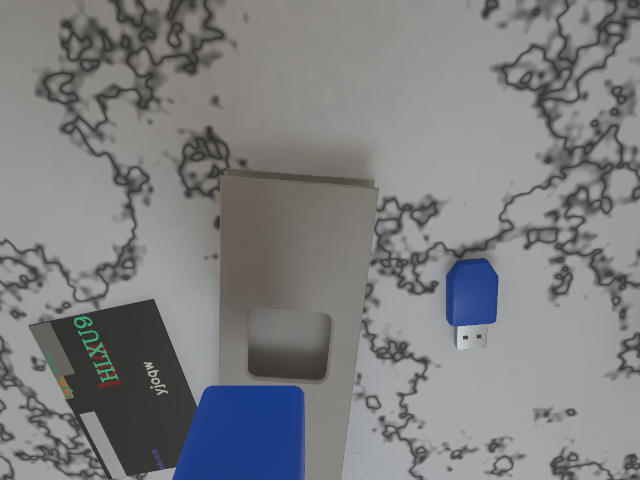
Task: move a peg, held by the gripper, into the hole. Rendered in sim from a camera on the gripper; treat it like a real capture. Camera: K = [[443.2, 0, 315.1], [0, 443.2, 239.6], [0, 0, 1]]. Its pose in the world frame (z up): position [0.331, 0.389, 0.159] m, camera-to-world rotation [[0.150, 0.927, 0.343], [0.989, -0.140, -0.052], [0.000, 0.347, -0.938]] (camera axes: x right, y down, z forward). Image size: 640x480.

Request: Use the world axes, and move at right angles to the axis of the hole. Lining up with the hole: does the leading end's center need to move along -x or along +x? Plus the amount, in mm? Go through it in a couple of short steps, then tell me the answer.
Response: Move right ≈ 7.6 mm, along [0.29, 0.96, 0.00]
Move farther from the camera ≈ -4.9 mm, along [0.96, -0.29, 0.00]
x: 7.6 × 0.29 + -4.9 × 0.96 = -2.5 mm
So: -x, 2.5 mm
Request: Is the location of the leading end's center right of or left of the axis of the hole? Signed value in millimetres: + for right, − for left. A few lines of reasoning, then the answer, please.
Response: Leading end at (255, 423), hole at (288, 347)
Gap along the axis ≈ 35.7 mm
Pushed straight in, it lands at (267, 355)
Its miss has a component of 19.8 px left
Scale that way ≈ 2.6 px/mm
Offset = 19.8 / 2.6 = 7.6 mm
So: -7.6
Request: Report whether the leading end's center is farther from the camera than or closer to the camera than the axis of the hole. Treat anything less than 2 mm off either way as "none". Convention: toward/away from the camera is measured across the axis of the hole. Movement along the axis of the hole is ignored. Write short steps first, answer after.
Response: Leading end at (255, 423), hole at (288, 347)
Gap along the axis ≈ 35.7 mm
Pushed straight in, it lands at (267, 355)
Its miss has a component of 10.7 px farther from the camera
Scale that way ≈ 2.21 px/mm
Offset = 10.7 / 2.21 = 4.8 mm
So: farther
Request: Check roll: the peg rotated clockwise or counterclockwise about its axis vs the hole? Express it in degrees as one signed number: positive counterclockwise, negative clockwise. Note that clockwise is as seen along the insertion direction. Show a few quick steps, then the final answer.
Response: Across its leading end, its midline runs from (210, 423) to (301, 423)
Matched to the hole, that would run from (210, 420) to (301, 426)
So it's rolled about 5° counterclockwise
So: 5
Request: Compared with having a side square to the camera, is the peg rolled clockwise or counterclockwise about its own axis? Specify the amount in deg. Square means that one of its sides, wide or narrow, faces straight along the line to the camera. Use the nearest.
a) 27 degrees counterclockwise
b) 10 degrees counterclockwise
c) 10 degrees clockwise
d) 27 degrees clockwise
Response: b
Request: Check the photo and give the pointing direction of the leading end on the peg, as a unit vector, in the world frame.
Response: [0.00, 0.00, -1.00]
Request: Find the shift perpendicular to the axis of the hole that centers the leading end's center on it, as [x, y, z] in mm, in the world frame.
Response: [-2.4, 8.7, 0.0]
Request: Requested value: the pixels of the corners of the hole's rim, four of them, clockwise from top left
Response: (249, 308), (332, 314), (325, 383), (247, 377)
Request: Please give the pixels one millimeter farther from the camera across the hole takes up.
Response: 2.2
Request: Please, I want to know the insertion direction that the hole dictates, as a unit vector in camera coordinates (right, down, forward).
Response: [0.00, -0.35, 0.94]
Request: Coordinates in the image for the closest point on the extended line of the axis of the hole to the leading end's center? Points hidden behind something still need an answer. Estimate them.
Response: (282, 413)
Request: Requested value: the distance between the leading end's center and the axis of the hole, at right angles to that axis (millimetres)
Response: 9.0 mm
